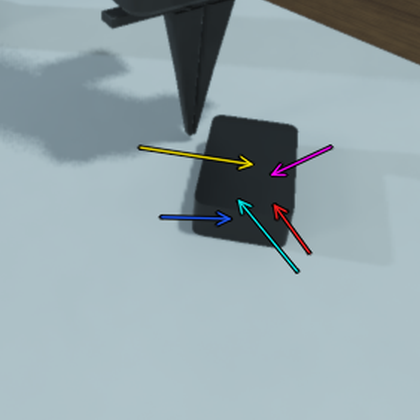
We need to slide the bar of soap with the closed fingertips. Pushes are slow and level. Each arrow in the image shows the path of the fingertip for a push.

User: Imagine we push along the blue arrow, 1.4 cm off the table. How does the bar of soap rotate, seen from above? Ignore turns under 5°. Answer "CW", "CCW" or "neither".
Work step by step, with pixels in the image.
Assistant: The push goes from [161, 217] to [229, 218].
In the image, it goes mostly right.
The center of mass is at [247, 176].
The push's line passes below the center of mass.
Pushing right, below the center of mass, turns it counterclockwise.
Answer: CCW
